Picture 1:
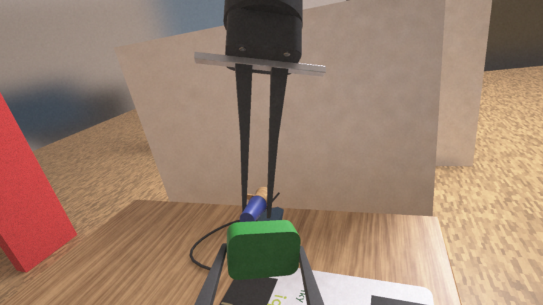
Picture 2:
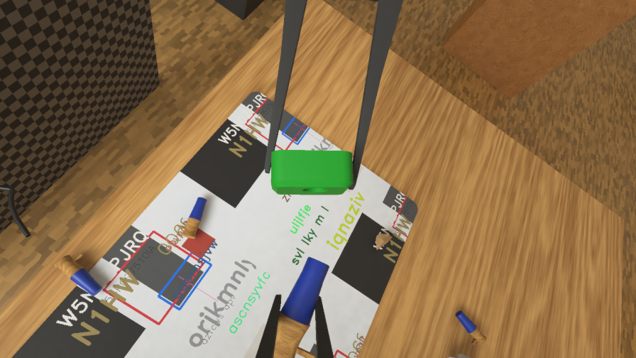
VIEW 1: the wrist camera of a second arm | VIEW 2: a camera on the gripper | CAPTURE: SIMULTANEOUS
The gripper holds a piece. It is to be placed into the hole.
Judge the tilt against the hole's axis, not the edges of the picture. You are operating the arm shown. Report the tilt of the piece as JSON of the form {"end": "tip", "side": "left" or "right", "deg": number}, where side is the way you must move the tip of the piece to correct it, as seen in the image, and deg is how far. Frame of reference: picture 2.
{"end": "tip", "side": "left", "deg": 24}
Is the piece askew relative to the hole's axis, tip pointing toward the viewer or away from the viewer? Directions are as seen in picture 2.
Away
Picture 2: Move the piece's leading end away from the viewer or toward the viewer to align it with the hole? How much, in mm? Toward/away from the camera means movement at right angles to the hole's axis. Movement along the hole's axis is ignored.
Toward, 5.1 mm
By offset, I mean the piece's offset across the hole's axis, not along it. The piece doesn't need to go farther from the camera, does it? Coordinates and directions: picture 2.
No, it doesn't.
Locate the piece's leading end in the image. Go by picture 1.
(246, 219)
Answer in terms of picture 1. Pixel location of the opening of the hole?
(257, 236)
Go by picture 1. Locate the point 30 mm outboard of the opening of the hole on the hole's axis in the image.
(250, 213)
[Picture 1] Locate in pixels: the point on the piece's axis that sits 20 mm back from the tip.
(255, 207)
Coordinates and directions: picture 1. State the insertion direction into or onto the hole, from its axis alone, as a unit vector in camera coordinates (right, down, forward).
[0.20, 0.21, -0.96]
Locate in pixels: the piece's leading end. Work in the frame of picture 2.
(319, 261)
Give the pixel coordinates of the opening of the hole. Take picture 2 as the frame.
(315, 190)
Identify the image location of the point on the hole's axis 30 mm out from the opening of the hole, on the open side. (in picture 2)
(315, 257)
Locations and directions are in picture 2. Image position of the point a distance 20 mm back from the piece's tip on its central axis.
(300, 304)
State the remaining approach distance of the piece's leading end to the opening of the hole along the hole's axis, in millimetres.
31.8 mm
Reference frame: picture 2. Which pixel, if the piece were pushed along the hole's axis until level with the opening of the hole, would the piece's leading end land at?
(318, 192)
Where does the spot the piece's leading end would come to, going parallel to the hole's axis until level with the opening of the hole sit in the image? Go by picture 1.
(253, 244)
